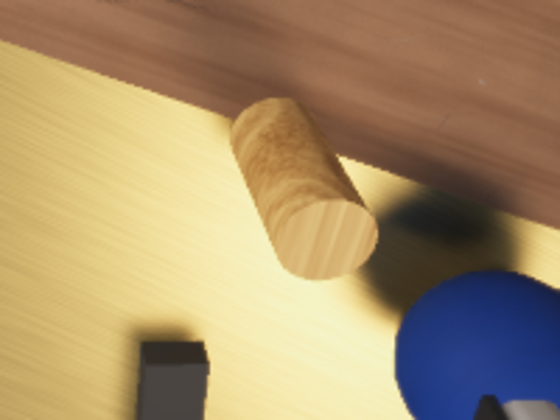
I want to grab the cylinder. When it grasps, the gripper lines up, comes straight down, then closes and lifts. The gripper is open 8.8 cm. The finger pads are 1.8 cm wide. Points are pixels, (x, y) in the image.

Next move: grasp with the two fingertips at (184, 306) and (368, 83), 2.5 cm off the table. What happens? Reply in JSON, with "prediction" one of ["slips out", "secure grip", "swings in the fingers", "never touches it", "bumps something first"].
{"prediction": "secure grip"}
